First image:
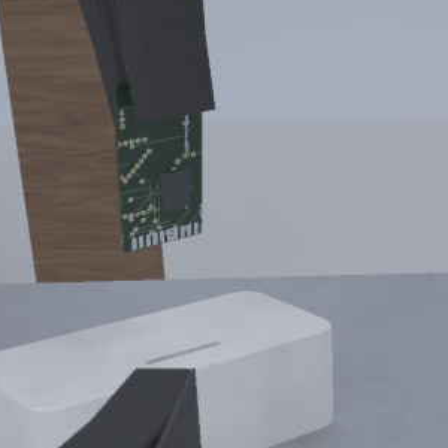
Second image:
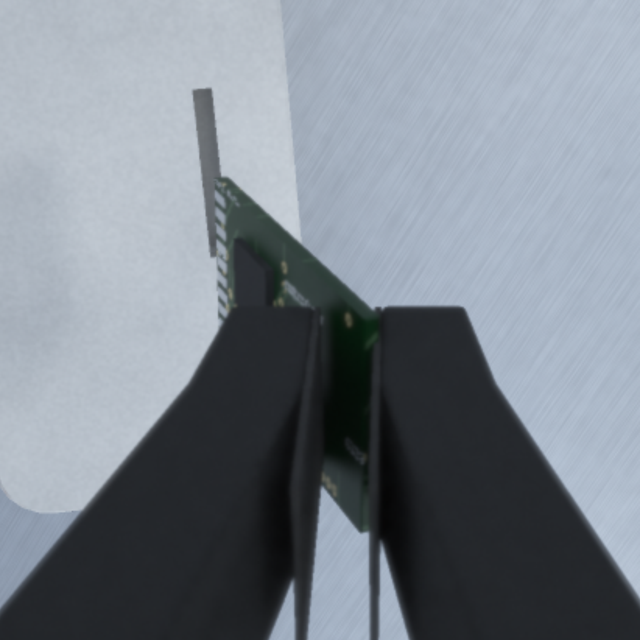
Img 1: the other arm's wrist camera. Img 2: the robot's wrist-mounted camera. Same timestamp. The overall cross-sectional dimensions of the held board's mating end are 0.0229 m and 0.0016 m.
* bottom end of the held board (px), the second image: [222, 268]

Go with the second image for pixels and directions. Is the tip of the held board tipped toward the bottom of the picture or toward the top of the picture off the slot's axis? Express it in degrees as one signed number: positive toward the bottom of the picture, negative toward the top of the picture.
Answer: -4.1
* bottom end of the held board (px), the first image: [162, 241]
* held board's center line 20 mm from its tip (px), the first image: [161, 174]

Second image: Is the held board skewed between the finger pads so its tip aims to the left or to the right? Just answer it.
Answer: left
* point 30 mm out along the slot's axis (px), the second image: [216, 231]
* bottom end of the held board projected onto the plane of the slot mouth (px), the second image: [216, 200]

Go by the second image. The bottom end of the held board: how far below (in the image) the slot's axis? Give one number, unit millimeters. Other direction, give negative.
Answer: 4

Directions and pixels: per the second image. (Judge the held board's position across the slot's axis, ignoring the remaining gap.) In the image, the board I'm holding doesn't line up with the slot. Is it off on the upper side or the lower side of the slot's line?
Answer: lower

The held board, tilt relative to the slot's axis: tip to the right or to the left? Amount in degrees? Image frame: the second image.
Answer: 16.0 deg left
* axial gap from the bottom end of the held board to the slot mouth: 33 mm
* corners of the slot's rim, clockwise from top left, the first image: [144, 361], [217, 341], [222, 343], [148, 364]
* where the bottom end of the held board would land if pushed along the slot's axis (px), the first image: [173, 356]
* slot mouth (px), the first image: [184, 352]
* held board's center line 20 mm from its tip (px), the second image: [279, 329]

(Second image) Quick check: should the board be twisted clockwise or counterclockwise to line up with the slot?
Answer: counterclockwise

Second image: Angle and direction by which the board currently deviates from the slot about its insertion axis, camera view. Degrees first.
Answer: 3.7° clockwise
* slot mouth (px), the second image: [211, 174]

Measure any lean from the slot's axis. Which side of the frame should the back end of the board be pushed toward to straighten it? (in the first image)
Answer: Left

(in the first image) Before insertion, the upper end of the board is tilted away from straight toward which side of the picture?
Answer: Right
